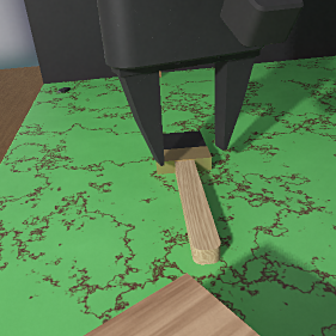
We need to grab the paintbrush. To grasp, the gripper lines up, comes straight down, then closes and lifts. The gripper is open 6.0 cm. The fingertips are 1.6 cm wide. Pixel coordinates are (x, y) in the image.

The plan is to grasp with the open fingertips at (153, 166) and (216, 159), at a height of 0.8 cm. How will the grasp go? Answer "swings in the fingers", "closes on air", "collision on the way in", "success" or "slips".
success
